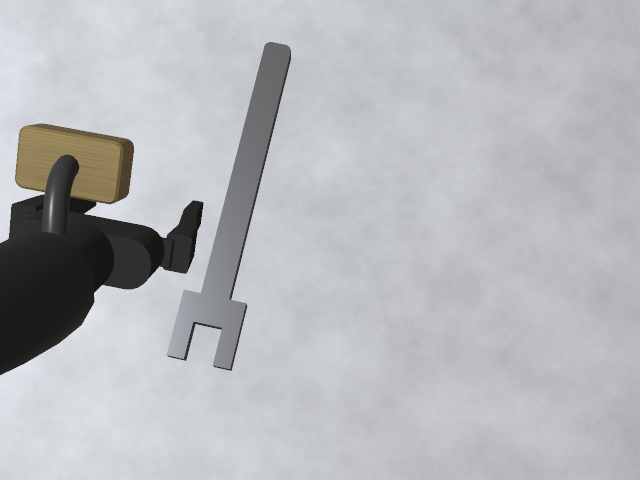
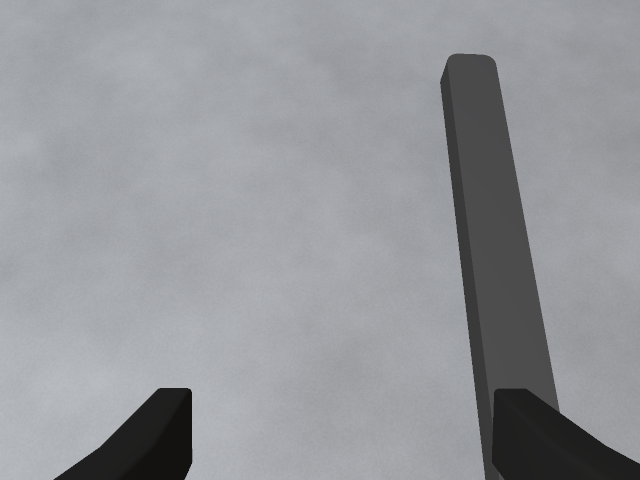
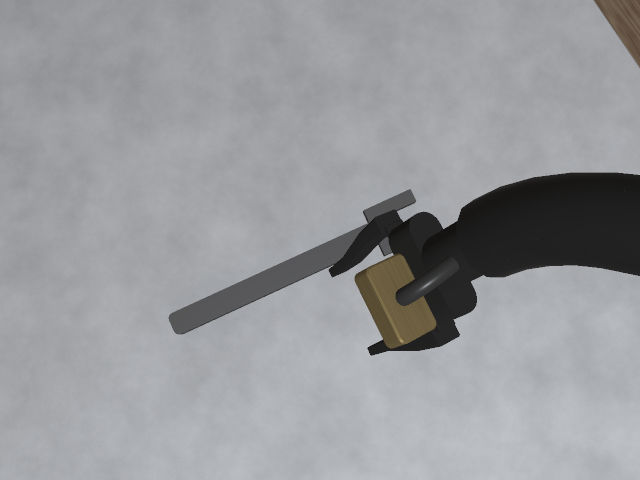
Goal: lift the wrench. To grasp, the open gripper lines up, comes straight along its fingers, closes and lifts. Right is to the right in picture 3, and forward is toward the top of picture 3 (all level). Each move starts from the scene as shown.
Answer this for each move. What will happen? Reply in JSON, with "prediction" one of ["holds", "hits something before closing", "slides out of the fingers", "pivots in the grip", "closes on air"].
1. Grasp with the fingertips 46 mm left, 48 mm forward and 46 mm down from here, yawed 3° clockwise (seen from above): {"prediction": "holds"}
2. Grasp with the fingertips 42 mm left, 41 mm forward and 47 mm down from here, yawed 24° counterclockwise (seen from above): {"prediction": "slides out of the fingers"}
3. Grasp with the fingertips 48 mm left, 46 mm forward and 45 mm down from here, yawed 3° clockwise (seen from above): {"prediction": "holds"}
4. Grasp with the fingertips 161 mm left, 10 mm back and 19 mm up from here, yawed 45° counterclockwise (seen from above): {"prediction": "closes on air"}
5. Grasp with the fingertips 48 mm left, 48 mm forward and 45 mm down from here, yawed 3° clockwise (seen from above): {"prediction": "holds"}
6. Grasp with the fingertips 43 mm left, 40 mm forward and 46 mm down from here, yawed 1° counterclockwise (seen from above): {"prediction": "holds"}
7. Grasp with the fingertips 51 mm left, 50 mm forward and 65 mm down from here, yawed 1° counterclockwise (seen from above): {"prediction": "hits something before closing"}
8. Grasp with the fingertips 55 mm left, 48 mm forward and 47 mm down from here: {"prediction": "holds"}
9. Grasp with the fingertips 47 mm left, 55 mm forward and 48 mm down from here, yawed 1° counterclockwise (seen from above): {"prediction": "holds"}
